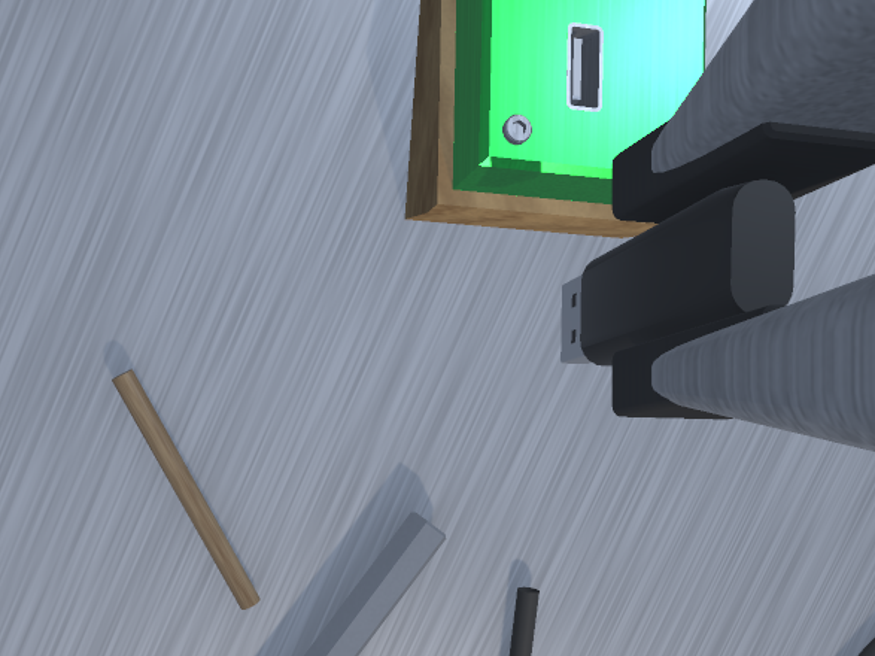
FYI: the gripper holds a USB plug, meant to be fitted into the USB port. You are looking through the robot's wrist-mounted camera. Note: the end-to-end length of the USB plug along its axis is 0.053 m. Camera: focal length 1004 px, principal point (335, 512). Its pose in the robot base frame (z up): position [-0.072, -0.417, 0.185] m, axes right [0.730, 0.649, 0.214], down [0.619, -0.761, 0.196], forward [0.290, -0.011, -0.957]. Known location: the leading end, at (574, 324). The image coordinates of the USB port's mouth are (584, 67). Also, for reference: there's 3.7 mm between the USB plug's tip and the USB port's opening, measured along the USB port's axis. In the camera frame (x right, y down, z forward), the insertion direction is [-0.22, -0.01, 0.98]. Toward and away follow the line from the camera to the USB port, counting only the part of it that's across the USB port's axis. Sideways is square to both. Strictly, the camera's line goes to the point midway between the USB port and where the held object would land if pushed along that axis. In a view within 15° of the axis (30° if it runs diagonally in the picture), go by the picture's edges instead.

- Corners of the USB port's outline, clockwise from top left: (571, 26), (599, 30), (598, 108), (569, 105)
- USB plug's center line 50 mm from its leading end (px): (745, 255)
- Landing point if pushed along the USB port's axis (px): (564, 328)
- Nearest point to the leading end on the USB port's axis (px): (596, 57)
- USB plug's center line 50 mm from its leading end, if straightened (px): (791, 241)
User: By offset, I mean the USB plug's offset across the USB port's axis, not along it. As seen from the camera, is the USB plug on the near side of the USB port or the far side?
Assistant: near
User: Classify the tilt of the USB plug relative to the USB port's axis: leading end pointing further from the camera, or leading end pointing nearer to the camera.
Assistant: Further
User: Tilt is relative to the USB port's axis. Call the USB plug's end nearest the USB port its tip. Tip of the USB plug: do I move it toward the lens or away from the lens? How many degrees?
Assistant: Toward the lens, 6°
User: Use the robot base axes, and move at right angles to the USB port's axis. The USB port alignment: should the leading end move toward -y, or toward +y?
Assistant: +y
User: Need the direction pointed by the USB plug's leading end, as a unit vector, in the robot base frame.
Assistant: [0.17, -0.05, -0.98]
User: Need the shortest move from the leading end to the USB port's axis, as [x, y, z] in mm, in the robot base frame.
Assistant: [-22.9, 33.5, -7.8]
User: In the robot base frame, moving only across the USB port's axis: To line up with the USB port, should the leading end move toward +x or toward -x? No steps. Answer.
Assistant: -x
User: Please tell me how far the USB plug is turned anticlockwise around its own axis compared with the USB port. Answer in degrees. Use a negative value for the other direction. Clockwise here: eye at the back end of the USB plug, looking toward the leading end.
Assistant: 1
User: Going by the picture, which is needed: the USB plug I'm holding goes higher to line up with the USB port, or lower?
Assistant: higher
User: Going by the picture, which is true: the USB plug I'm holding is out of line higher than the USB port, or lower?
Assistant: lower
